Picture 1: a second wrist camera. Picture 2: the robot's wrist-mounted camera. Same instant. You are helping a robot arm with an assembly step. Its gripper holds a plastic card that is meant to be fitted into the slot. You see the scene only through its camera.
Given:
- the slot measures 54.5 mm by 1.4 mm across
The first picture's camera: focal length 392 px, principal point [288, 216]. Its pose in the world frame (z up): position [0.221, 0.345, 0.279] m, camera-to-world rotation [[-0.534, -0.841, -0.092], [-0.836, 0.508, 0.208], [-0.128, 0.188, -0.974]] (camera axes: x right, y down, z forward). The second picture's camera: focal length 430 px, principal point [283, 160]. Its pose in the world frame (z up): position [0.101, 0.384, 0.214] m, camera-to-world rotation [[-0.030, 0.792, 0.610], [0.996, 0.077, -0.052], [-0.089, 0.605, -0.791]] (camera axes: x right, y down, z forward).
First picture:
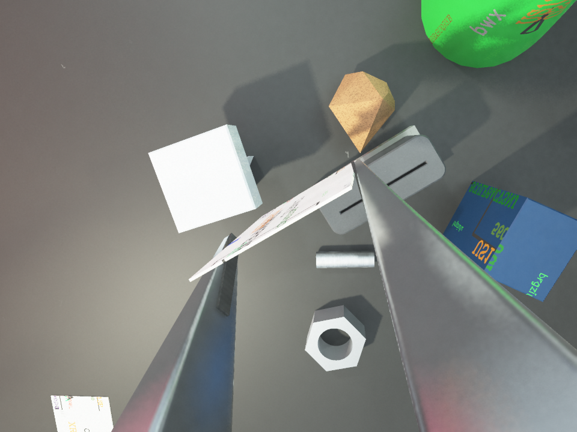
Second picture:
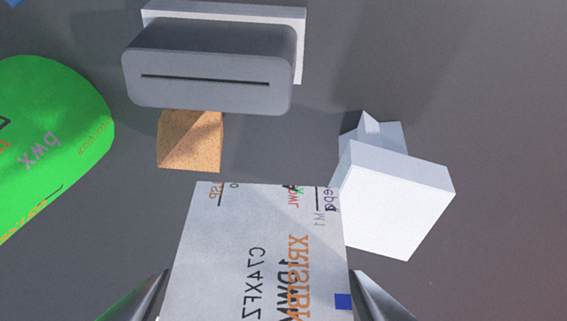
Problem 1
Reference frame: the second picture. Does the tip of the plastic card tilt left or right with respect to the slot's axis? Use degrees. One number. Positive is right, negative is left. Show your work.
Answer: Tip at [267, 184]
50 mm back along its center line: [258, 298]
If it were straight, that would be at [247, 296]
The difference has a component of 10.8 px right
At about 3.4 px/mm, that's 10.8 / 3.4 = 3.2 mm
Its tail end leans asin(3.2 / 50) = 4° that way, so its tip points left
Final answer: -4
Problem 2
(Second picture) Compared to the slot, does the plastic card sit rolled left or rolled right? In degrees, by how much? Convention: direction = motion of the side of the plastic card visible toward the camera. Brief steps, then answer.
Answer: Across its tip, its midline runs from [200, 181] to [334, 188]
Matched to the slot, that would run from [200, 182] to [334, 187]
So it's rolled about 1° right
Final answer: Right, 1°
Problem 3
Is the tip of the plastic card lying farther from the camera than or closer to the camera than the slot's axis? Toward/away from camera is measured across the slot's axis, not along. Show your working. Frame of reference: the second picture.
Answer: Tip at [267, 184], slot at [204, 80]
Gap along the axis ≈ 36.2 mm
Pushed straight in, it lands at [277, 132]
Its miss has a component of 26.0 px farther from the camera
Scale that way ≈ 1.96 px/mm
Offset = 26.0 / 1.96 = 13.3 mm
Final answer: Farther
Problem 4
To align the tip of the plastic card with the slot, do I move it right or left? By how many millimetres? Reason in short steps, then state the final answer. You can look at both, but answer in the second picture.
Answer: Tip at [267, 184], slot at [204, 80]
Gap along the axis ≈ 36.2 mm
Pushed straight in, it lands at [277, 132]
Its miss has a component of 85.8 px right
Scale that way ≈ 2.32 px/mm
Offset = 85.8 / 2.32 = 37.0 mm
Final answer: Left, 37.0 mm
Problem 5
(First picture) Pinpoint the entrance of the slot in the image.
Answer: [382, 188]
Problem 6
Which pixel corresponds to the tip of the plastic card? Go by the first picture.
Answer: [307, 190]
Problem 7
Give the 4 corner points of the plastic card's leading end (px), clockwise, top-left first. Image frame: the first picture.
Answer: [264, 214], [353, 161], [354, 163], [265, 216]
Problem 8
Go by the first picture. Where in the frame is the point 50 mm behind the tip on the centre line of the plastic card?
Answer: [288, 210]
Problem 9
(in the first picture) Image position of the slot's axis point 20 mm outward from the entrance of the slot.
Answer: [386, 193]
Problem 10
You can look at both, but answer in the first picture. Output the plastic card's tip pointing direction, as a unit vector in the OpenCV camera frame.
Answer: [0.19, -0.21, 0.96]
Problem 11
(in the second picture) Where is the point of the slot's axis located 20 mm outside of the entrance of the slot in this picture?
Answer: [191, 104]
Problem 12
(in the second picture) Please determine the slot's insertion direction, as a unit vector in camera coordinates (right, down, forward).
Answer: [0.09, -0.61, 0.79]
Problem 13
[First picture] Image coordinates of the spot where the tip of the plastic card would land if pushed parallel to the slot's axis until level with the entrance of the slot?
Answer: [312, 182]
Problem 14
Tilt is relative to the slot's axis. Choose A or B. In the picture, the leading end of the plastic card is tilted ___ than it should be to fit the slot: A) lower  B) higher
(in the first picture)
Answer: B
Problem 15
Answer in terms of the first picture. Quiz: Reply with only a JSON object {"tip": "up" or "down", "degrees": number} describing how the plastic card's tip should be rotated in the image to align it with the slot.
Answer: {"tip": "down", "degrees": 2}
